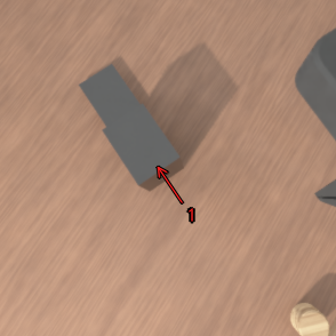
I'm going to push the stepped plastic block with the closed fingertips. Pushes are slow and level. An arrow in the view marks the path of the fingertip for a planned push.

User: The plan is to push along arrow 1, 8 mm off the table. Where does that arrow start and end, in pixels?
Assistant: From [182, 202] to [158, 167]

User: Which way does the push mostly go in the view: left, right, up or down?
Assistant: up

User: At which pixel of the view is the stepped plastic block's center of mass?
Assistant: [140, 142]

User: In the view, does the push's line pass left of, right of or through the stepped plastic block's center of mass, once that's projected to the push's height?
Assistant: Through it

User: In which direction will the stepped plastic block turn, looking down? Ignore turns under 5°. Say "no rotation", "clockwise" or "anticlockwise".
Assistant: no rotation
